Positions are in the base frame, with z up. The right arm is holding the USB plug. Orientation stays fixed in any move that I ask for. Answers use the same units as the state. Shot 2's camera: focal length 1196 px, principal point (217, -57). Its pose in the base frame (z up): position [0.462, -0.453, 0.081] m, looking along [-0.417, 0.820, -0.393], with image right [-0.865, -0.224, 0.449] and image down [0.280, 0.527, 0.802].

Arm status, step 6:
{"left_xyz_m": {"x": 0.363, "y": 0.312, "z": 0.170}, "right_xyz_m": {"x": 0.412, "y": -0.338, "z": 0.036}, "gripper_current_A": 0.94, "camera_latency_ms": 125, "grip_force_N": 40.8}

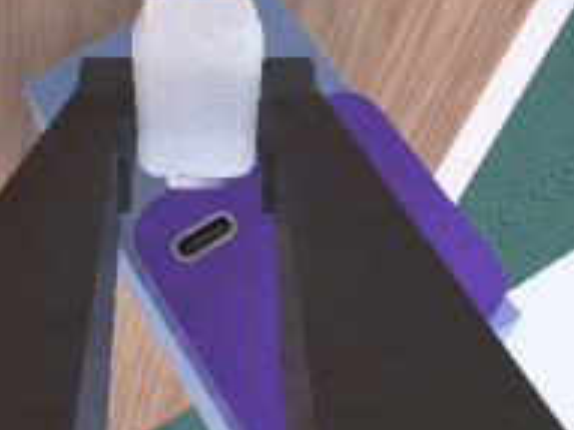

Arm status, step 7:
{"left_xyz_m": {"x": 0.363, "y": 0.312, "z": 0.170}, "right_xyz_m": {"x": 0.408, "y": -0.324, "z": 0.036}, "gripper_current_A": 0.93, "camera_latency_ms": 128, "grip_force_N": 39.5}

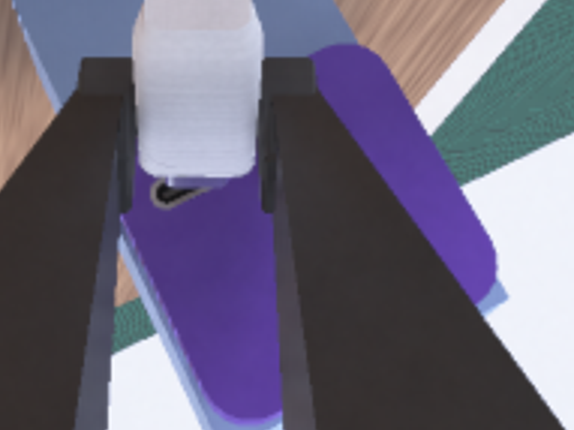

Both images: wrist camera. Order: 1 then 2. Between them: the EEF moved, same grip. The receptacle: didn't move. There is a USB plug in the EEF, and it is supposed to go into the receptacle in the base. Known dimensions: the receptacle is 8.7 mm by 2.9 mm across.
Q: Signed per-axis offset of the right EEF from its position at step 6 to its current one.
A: {"x": -0.004, "y": 0.014, "z": 0.000}
